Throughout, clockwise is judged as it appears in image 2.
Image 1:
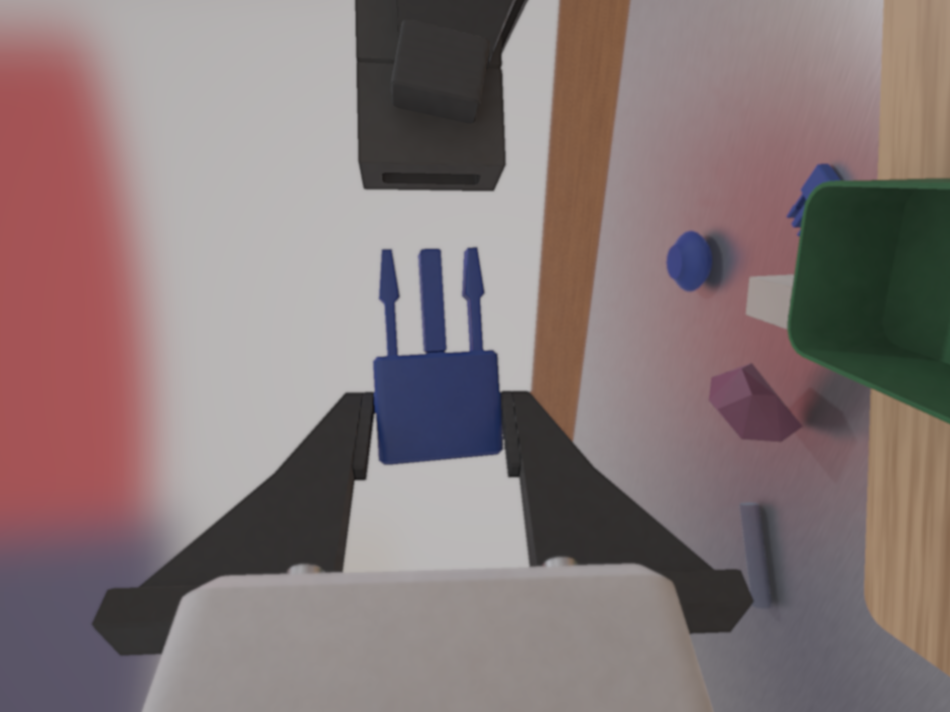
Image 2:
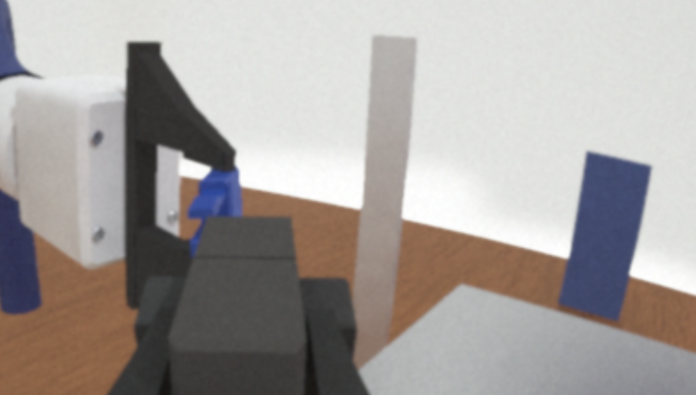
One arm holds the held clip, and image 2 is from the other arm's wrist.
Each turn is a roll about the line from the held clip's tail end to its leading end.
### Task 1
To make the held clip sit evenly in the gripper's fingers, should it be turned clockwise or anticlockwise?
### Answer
Clockwise
